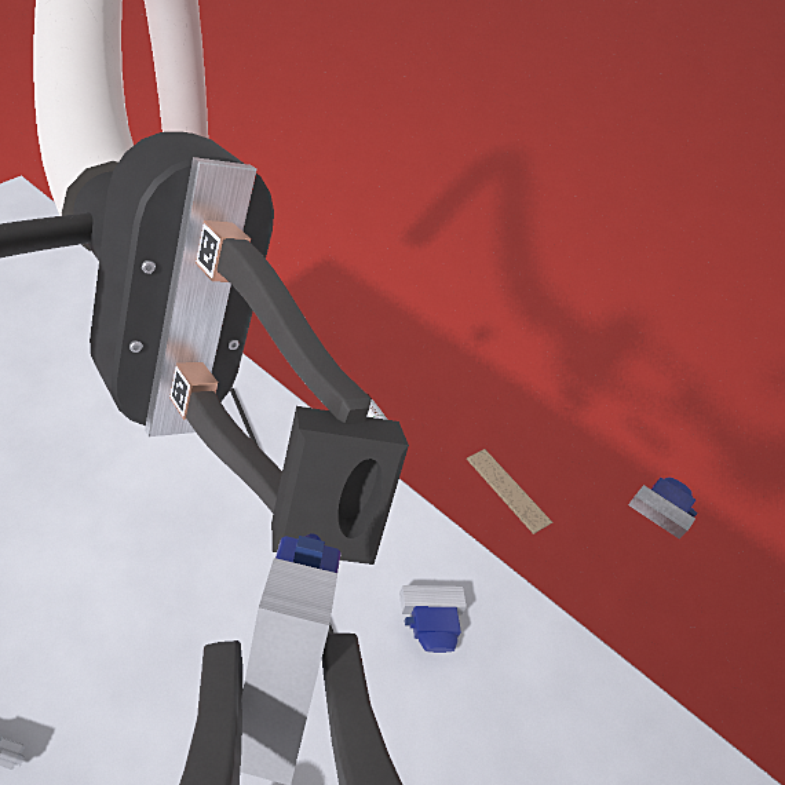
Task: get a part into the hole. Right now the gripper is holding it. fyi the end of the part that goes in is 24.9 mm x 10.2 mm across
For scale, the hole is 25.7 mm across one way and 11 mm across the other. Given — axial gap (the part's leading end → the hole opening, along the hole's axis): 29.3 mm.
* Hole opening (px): [360, 499]
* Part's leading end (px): [306, 567]
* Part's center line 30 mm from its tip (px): [284, 663]
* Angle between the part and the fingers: 12°
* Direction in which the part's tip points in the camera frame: [0.17, -0.37, 0.92]
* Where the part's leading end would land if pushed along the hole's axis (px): [299, 497]
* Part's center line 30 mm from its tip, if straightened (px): [317, 669]
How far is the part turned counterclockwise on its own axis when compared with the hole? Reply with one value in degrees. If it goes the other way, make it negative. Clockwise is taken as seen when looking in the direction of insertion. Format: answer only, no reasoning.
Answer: 1
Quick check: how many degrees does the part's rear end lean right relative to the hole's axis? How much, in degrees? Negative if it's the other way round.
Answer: -11
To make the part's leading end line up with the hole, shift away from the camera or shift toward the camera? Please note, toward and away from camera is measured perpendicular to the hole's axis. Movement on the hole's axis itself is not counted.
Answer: Away
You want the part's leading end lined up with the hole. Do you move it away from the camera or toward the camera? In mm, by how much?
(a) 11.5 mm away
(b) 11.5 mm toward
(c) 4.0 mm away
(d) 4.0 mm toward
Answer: c
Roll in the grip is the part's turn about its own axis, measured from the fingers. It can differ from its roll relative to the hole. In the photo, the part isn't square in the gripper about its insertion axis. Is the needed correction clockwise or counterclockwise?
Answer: Counterclockwise
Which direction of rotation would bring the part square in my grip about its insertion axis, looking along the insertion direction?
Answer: Counterclockwise
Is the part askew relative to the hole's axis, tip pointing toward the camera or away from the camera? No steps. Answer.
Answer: Away
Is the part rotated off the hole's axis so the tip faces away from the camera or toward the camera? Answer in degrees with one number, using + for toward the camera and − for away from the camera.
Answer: -4
